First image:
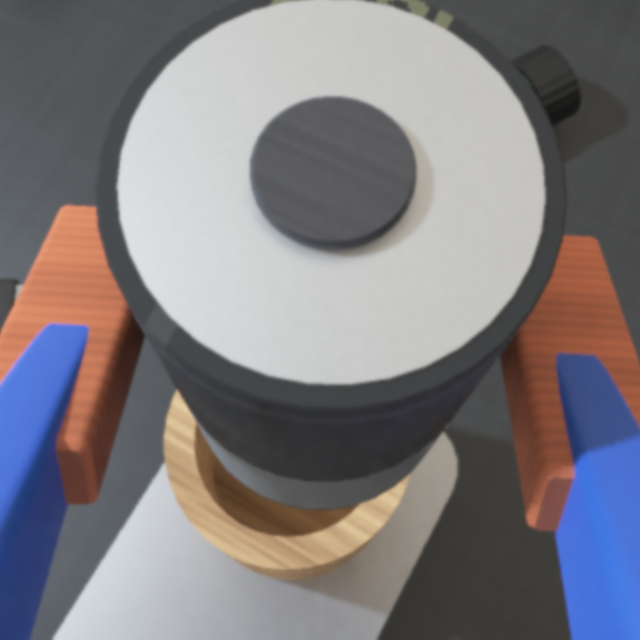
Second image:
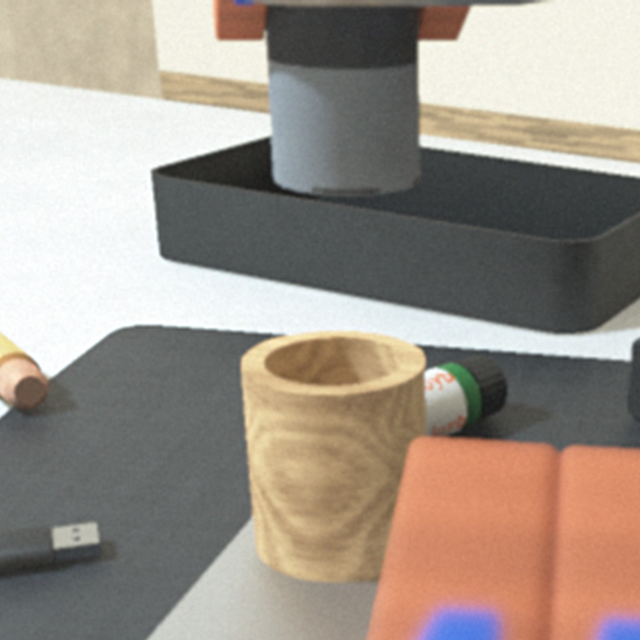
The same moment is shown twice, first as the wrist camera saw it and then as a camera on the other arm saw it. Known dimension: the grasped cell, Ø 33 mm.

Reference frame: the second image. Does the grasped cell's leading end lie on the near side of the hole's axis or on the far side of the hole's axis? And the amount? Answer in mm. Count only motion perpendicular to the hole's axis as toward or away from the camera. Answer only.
far side, 0.5 mm
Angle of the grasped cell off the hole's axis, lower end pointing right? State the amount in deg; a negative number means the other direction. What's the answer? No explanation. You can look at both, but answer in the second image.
0
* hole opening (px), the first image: (289, 437)
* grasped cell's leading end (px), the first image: (321, 381)
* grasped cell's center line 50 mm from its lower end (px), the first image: (329, 235)
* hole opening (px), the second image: (334, 360)
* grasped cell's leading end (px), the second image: (348, 179)
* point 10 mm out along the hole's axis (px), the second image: (332, 320)
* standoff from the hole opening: 43.7 mm
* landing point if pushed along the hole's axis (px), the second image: (354, 359)
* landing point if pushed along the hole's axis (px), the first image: (317, 439)
